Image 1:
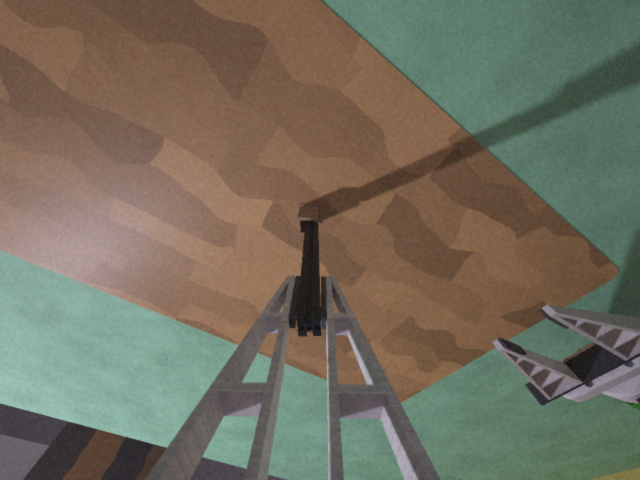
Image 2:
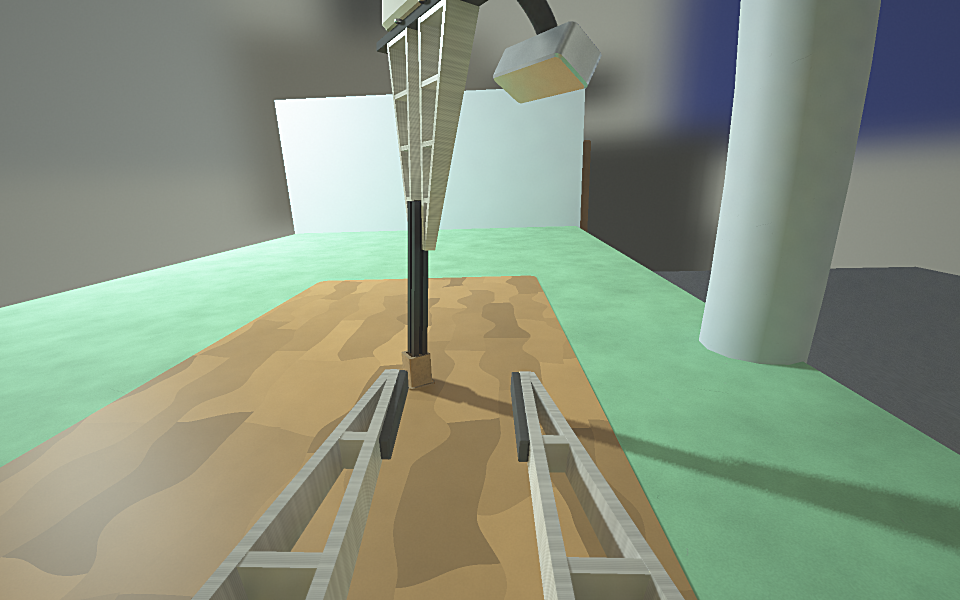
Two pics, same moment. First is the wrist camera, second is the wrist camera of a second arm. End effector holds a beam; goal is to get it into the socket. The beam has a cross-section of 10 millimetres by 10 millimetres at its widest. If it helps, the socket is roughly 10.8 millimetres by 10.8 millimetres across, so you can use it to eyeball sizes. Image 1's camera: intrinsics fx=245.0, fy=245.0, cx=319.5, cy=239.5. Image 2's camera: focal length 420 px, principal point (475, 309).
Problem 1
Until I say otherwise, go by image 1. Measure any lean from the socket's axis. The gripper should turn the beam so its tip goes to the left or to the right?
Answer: So the tip goes to the right.
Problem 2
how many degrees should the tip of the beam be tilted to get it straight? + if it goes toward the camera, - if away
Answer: +4°
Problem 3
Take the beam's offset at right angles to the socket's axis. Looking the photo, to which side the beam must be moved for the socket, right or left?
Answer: Left
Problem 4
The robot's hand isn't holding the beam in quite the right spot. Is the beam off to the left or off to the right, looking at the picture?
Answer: It's off to the right.
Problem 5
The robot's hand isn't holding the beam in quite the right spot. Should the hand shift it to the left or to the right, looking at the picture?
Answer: It should shift it to the left.
